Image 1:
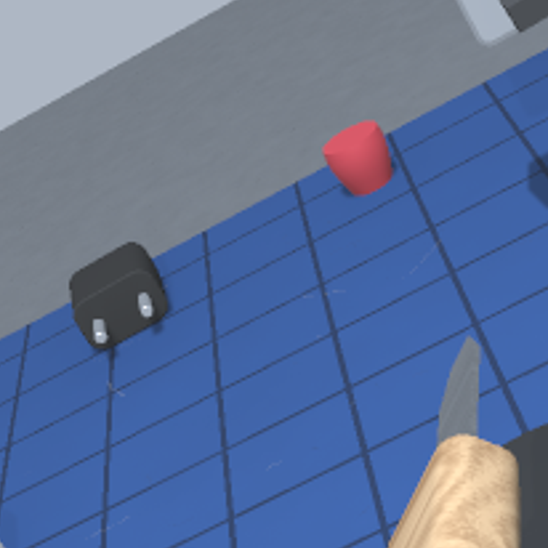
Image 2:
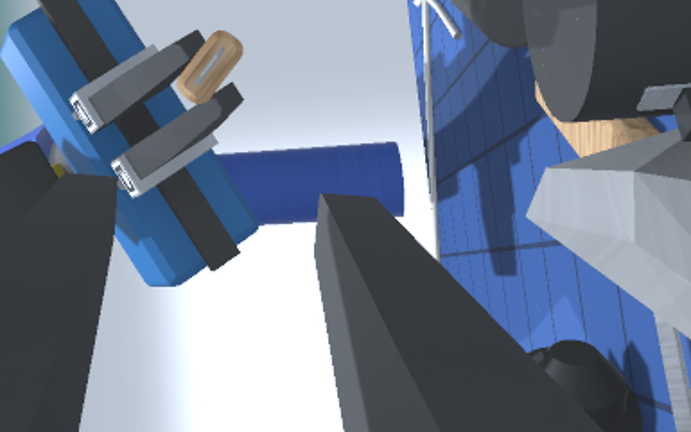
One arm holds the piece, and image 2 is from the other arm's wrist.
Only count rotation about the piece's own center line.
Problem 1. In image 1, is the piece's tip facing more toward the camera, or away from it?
away

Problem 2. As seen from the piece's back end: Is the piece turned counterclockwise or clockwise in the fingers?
clockwise

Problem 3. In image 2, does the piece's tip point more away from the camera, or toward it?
toward

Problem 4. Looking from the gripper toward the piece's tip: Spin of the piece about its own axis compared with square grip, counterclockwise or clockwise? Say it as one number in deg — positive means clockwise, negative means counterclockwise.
+19.5

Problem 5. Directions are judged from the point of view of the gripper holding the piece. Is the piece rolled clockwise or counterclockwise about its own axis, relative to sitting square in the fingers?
clockwise
